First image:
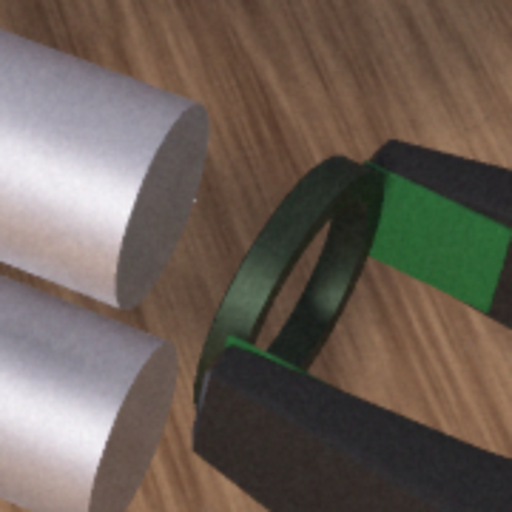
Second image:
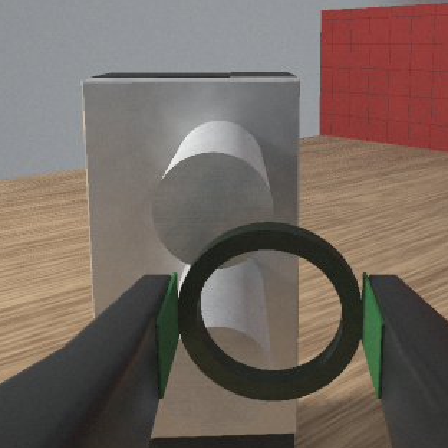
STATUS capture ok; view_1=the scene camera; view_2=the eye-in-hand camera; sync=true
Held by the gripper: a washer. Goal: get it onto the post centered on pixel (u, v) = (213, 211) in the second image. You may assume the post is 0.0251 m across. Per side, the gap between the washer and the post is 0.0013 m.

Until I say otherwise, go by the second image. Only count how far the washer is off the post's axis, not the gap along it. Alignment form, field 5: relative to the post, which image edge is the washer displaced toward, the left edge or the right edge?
Right edge
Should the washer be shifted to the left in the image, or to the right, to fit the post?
It should be shifted to the left.
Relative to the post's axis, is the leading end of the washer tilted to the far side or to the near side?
near side
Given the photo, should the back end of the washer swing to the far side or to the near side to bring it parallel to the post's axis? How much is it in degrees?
4.0° to the near side
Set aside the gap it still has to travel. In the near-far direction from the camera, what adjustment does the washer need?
Move it nearer the camera.
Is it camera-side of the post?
No.
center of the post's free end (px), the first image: [163, 207]
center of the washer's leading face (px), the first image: [272, 286]
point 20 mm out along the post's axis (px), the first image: [324, 269]
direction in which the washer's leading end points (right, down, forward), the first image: [-0.82, -0.44, 0.37]
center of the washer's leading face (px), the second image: [270, 306]
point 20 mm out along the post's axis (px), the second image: [209, 241]
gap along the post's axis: 0.011 m
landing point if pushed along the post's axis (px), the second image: [268, 286]
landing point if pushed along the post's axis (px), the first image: [190, 254]
